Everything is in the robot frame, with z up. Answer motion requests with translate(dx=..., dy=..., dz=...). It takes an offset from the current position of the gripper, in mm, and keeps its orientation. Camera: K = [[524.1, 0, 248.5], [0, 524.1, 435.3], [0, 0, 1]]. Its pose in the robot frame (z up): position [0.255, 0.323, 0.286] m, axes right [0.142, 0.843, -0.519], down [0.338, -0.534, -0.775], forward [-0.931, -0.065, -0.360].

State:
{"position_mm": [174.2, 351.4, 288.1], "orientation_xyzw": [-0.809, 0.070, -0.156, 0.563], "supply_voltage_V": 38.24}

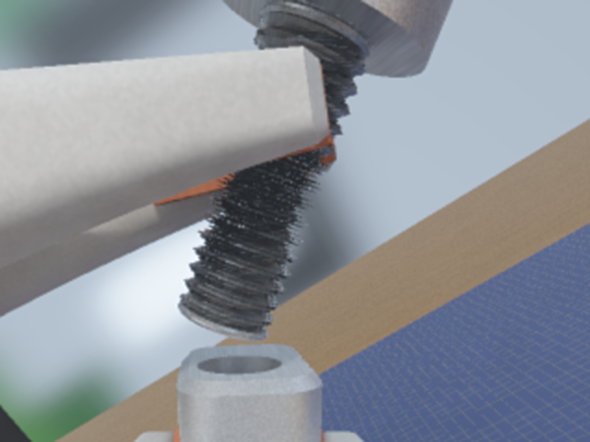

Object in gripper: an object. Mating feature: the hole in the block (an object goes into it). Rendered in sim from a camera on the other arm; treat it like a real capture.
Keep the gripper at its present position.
translate(dx=0.0, dy=0.0, dz=0.0)
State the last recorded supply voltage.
38.24 V
